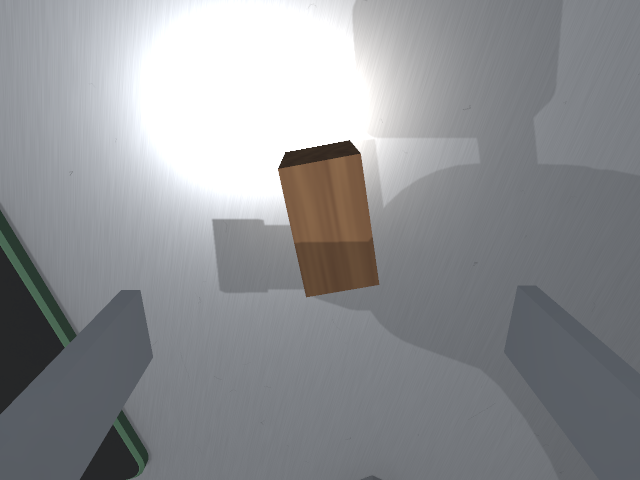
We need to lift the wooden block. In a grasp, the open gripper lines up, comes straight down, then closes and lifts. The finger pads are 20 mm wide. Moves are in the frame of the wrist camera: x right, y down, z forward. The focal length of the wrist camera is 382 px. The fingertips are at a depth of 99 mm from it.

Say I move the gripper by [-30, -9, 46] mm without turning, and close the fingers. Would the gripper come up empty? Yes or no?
Yes

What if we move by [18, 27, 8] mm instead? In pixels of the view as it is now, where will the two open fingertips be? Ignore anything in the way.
[225, 415] and [561, 409]

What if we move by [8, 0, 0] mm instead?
[179, 324] and [541, 319]

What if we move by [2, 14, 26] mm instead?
[190, 351] and [478, 346]

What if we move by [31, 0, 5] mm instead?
[271, 320] and [615, 316]
